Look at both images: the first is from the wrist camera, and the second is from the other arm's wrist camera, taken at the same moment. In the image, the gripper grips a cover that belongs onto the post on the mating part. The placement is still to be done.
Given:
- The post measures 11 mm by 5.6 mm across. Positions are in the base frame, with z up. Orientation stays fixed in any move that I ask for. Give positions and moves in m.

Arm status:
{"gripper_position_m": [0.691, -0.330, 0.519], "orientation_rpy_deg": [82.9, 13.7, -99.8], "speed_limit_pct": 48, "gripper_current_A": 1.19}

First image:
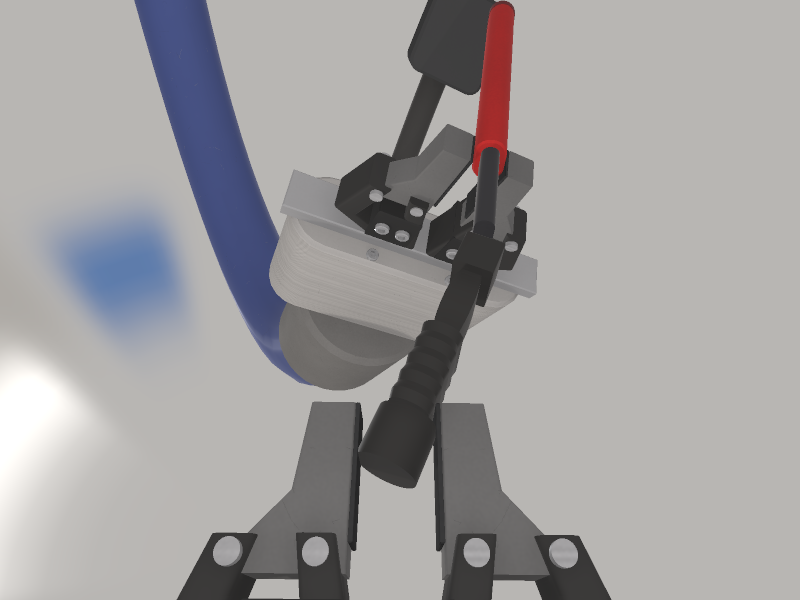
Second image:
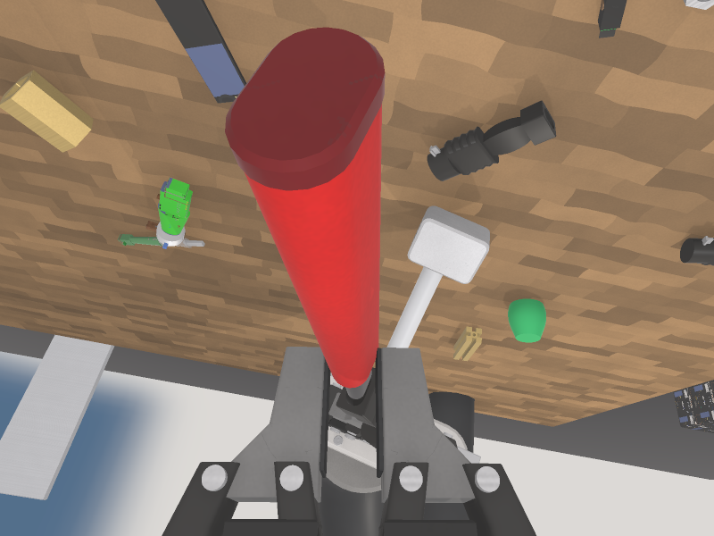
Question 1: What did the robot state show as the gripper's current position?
[0.691, -0.330, 0.519]
